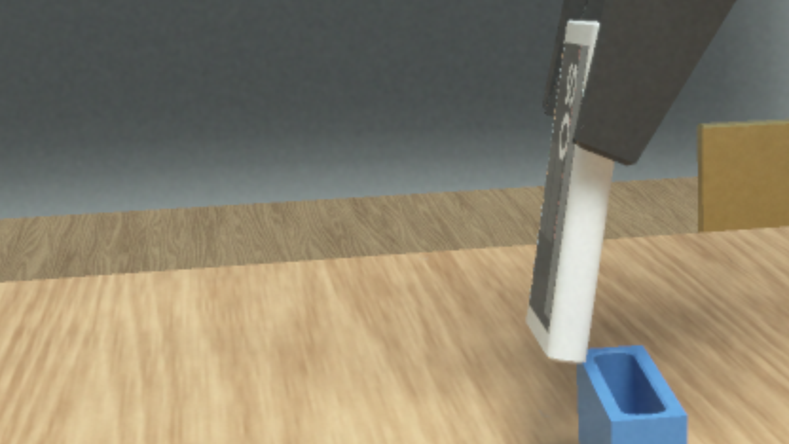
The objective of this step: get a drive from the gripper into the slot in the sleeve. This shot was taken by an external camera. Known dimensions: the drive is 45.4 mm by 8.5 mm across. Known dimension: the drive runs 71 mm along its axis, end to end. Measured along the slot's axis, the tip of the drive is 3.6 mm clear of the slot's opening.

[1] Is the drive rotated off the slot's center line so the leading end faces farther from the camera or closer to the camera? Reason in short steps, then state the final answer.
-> If it were straight, the drive would be seen about 74° from end-on
It's seen about 80° from end-on
Its top leans 80 - 74 = 6° farther from the camera, so its leading end points closer to the camera
So: closer
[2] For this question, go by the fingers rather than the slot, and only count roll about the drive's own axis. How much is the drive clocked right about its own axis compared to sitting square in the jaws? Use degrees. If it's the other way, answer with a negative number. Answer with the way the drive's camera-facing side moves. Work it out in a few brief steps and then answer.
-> Across its leading end, its midline runs from (538, 340) to (569, 344)
Square in the fingers, that would run from (538, 340) to (569, 344)
So it's rolled about 0°
So: 0
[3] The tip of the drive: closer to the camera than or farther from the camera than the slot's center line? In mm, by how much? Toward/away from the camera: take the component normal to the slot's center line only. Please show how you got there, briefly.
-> Leading end at (554, 342), slot at (628, 380)
Gap along the axis ≈ 3.6 mm
Pushed straight in, it lands at (554, 358)
Its miss has a component of 24.6 px farther from the camera
Scale that way ≈ 1.33 px/mm
Offset = 24.6 / 1.33 = 18.5 mm
So: 18.5 mm farther
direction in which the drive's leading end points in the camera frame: [-0.16, 0.97, 0.16]
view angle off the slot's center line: 73°
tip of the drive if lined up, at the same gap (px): (627, 364)
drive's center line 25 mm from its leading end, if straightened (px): (549, 232)
